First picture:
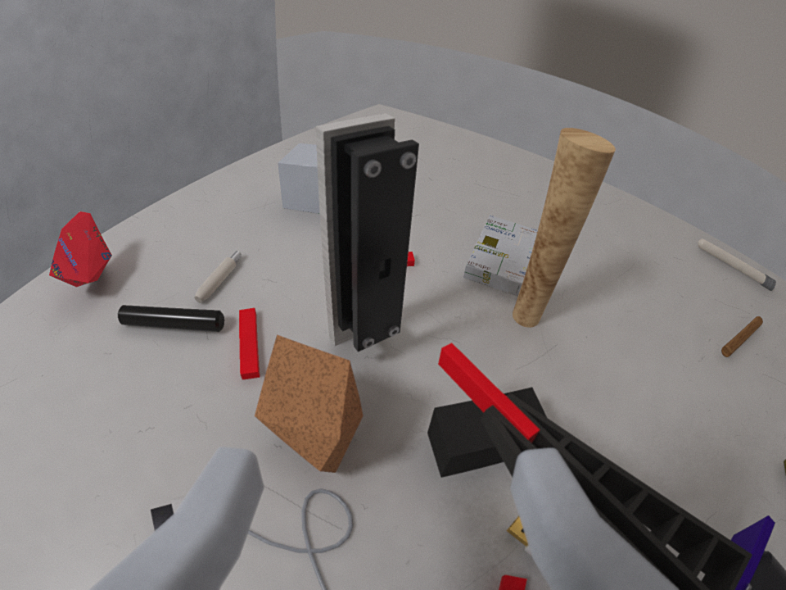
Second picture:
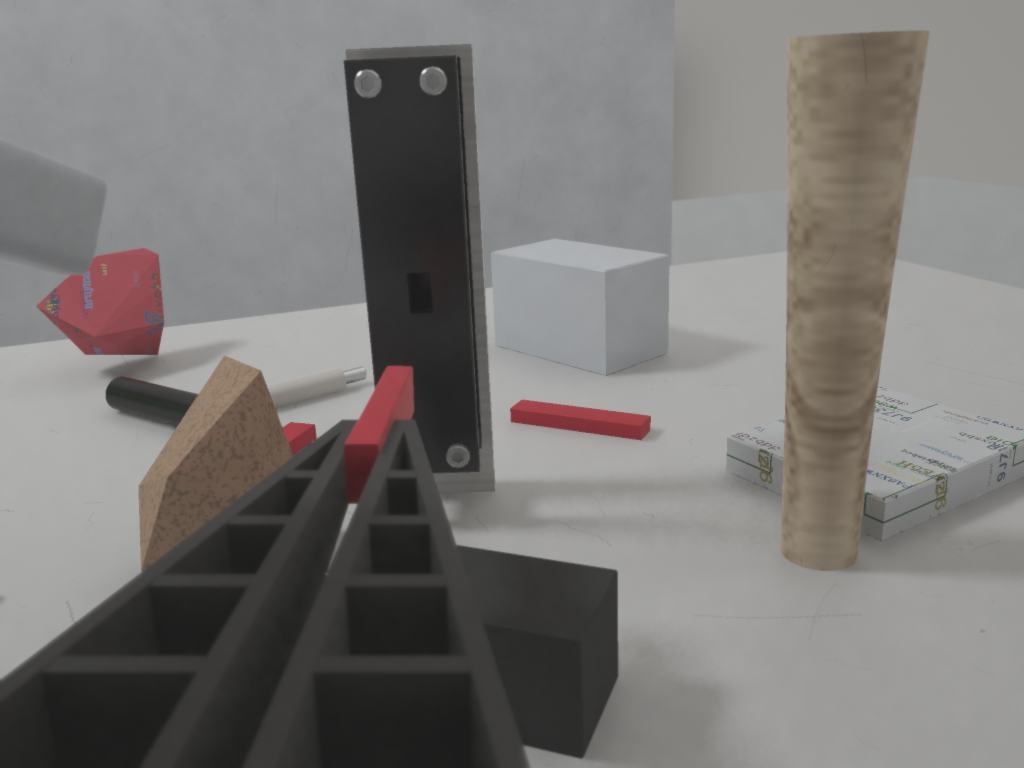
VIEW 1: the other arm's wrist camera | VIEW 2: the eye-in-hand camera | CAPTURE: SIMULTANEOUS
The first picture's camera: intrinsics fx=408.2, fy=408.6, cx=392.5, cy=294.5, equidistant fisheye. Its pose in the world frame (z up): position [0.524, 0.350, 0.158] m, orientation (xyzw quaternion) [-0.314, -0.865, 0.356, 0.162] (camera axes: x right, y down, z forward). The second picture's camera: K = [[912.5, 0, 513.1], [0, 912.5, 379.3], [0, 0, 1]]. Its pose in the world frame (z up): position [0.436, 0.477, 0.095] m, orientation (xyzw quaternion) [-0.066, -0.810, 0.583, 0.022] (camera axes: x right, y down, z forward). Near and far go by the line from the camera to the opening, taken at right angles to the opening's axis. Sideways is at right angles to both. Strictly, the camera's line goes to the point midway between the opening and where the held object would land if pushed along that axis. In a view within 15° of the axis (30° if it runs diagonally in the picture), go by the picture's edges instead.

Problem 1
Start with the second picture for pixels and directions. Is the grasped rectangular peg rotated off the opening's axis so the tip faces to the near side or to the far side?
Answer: far side

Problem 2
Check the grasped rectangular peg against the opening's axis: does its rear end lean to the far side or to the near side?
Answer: near side

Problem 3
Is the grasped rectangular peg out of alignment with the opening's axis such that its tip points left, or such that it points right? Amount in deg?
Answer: right, 1 deg

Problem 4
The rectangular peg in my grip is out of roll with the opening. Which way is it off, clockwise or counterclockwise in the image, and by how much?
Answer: Clockwise, by 2°.

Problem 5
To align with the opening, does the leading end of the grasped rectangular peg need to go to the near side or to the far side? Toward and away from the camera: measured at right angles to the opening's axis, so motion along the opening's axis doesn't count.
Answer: near side

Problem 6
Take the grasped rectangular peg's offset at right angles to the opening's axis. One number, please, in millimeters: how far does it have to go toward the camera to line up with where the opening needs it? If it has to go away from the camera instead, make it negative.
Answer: +9 mm
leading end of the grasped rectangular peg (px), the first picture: (444, 353)
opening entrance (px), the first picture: (385, 269)
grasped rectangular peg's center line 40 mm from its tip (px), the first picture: (514, 424)
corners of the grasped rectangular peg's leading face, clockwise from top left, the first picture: (441, 347), (452, 342), (448, 359), (437, 364)
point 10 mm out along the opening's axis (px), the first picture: (397, 282)
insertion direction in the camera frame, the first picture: [-0.55, -0.60, 0.58]
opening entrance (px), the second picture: (420, 293)
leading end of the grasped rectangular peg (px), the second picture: (400, 389)
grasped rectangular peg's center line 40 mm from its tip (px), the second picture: (370, 456)
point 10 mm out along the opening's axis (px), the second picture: (416, 302)
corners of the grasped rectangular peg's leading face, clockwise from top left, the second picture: (386, 366), (412, 366), (414, 412), (388, 412)
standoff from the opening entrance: 45 mm
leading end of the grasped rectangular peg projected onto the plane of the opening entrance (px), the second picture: (421, 331)
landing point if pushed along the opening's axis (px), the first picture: (383, 286)
